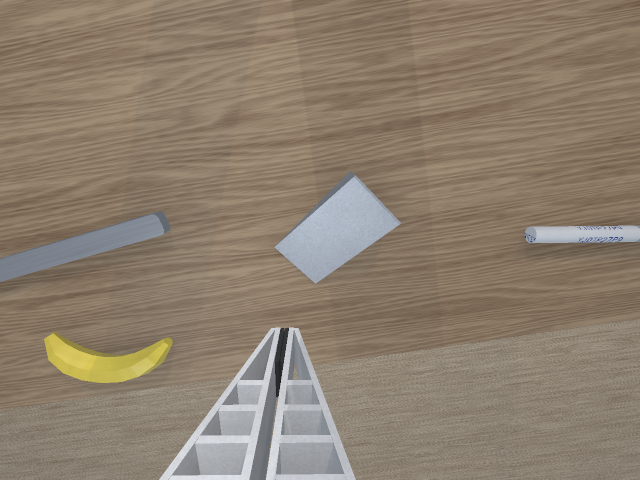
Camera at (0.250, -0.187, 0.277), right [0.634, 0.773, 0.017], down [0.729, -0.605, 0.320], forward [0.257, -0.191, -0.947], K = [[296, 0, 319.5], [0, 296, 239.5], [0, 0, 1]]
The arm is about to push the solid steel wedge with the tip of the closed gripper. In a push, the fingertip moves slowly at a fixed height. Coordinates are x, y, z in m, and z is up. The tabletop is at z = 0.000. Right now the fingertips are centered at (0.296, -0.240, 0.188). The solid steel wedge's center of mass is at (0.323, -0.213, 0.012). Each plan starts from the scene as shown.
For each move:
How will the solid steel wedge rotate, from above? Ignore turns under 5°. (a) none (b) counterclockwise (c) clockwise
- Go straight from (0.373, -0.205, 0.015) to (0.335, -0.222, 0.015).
c
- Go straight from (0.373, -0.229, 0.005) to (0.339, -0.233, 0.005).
c
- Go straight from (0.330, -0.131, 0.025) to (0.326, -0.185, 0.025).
a
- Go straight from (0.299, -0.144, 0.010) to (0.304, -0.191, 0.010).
b
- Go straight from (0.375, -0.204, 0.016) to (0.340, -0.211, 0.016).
a
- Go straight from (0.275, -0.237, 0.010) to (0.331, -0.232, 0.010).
b
